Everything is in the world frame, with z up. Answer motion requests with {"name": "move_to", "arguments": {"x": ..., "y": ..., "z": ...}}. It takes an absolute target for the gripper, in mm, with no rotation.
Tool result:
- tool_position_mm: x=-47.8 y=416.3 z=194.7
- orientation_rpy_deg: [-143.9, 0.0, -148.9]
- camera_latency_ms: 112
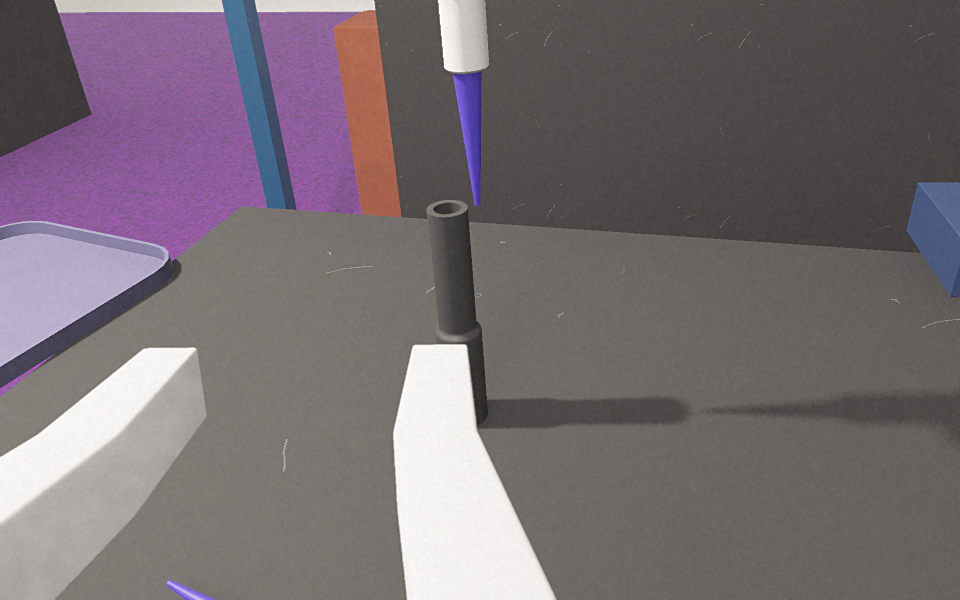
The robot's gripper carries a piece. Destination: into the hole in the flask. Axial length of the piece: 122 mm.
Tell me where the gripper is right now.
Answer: x=-47.8 y=416.3 z=194.7
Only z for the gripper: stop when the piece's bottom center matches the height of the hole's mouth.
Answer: {"name": "move_to", "arguments": {"x": -47.8, "y": 416.3, "z": 193.1}}
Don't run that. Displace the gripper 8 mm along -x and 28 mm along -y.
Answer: {"name": "move_to", "arguments": {"x": -55.8, "y": 388.3, "z": 194.7}}
